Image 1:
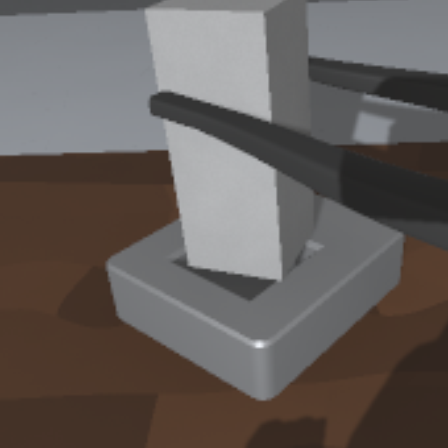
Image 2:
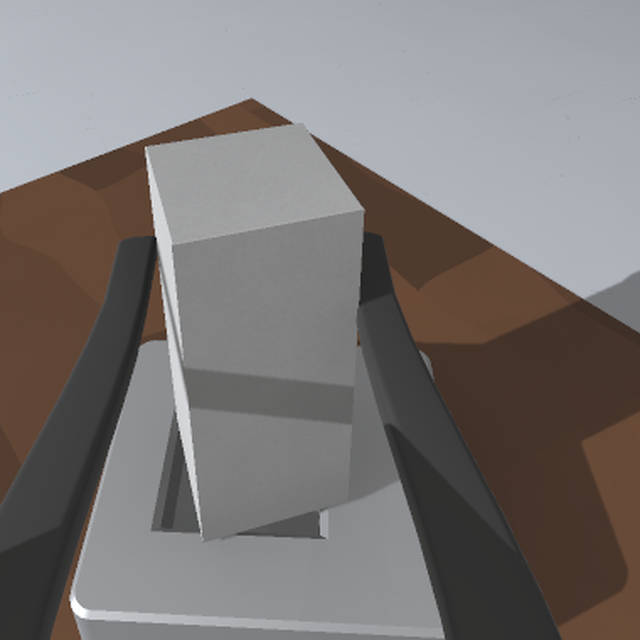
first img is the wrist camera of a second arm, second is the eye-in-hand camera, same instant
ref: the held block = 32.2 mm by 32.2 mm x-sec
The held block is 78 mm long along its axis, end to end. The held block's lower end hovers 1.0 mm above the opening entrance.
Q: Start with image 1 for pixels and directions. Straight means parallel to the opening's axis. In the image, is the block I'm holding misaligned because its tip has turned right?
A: Yes
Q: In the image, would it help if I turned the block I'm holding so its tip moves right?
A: No
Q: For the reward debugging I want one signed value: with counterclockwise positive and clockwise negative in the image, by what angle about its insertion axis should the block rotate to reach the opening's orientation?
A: -19°
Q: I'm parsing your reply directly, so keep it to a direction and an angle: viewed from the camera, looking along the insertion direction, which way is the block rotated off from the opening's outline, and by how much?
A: counterclockwise 19°
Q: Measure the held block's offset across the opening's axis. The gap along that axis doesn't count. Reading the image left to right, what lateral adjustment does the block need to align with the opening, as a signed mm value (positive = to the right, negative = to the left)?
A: -3.1 mm
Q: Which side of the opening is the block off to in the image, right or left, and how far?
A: Right, 3.1 mm
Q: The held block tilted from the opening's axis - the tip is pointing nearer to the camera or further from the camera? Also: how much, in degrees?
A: nearer, 2°
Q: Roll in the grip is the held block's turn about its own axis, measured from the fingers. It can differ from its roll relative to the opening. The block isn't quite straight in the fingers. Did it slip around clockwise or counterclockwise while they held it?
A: It slipped around counterclockwise, 16 degrees.
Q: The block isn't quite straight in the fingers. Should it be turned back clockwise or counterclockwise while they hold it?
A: It should be turned back clockwise, 16 degrees.
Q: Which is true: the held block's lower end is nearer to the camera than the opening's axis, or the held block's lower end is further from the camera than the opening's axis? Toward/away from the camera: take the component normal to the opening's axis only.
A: further
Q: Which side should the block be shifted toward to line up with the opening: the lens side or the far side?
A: the lens side
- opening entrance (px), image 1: [244, 252]
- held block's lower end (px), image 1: [253, 247]
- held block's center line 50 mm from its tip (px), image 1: [239, 100]
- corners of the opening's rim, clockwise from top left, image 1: [170, 257], [240, 215], [317, 246], [249, 296]
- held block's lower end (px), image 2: [257, 457]
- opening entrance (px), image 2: [245, 453]
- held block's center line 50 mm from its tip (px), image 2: [250, 293]
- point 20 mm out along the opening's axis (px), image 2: [242, 397]
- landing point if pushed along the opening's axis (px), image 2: [257, 460]
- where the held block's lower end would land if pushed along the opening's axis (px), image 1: [253, 250]
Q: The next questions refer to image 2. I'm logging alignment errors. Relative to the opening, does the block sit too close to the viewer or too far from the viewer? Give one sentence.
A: It sits too close to the viewer.
